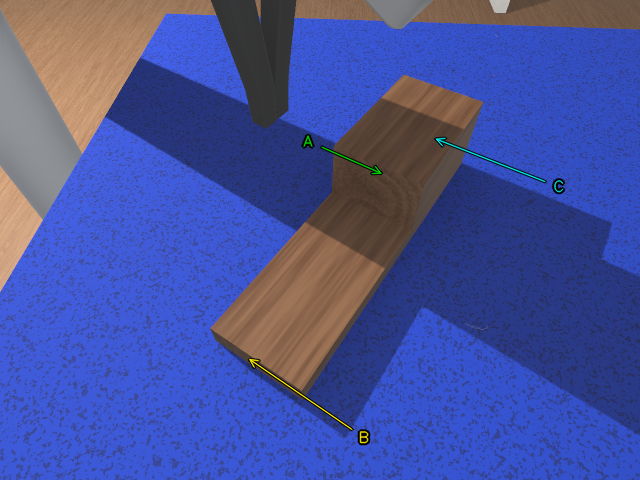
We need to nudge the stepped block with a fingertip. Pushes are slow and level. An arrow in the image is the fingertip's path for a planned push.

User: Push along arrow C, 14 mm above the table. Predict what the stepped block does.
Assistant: It slides, and turns counterclockwise by about 15° (seen from above).

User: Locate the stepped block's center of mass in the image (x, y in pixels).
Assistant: [385, 184]
